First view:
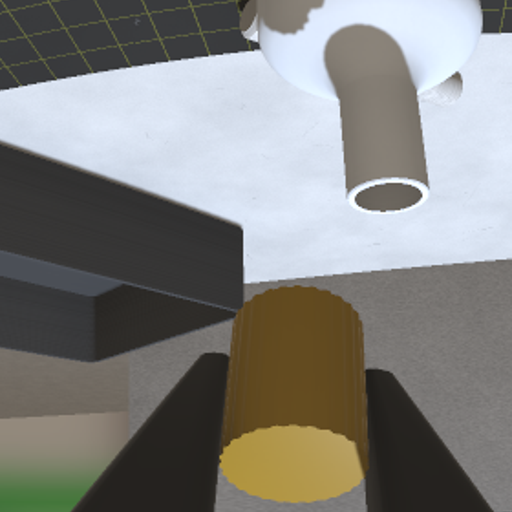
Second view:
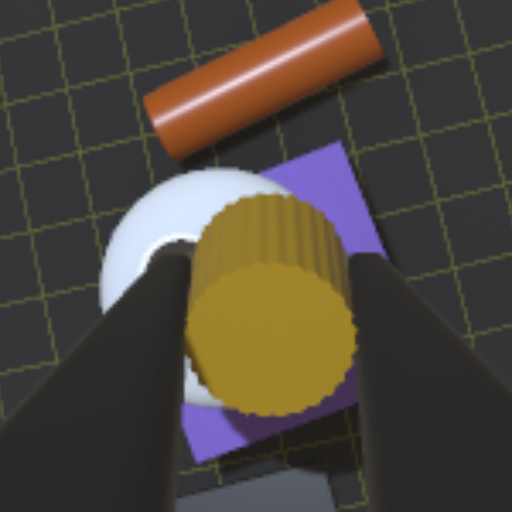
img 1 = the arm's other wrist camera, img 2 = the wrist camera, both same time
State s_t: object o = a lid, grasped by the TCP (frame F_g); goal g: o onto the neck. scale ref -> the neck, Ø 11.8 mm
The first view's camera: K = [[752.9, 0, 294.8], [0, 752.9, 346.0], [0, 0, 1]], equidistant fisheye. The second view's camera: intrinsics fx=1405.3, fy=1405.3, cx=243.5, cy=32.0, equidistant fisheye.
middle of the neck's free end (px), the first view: [388, 197]
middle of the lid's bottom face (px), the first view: [297, 331]
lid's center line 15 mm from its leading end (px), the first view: [295, 426]
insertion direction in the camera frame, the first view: [-0.04, -0.97, 0.24]
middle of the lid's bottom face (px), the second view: [269, 263]
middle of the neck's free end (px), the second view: [181, 277]
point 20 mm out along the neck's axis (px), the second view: [149, 267]
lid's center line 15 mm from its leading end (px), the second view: [270, 318]
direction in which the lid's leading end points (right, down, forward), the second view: [0.01, -0.22, 0.98]
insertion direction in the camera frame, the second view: [0.14, 0.22, 0.96]
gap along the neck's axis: 19 mm
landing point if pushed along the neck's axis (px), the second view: [288, 273]
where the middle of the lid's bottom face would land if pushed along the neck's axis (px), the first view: [291, 197]
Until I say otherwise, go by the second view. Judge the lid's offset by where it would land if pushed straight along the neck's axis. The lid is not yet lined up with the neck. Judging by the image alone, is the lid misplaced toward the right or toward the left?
Toward the right
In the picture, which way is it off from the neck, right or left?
right
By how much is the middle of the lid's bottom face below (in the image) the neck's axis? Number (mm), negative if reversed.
0
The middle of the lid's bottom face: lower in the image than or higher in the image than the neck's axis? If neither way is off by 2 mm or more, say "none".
none
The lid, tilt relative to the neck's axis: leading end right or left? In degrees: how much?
left, 6°
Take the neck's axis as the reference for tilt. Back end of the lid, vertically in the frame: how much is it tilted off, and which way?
26°, down
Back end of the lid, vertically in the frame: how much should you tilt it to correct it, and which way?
26°, up
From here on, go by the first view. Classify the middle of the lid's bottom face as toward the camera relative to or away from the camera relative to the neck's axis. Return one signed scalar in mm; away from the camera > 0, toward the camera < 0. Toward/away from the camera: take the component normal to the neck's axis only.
-2
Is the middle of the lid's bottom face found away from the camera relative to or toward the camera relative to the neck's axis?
toward
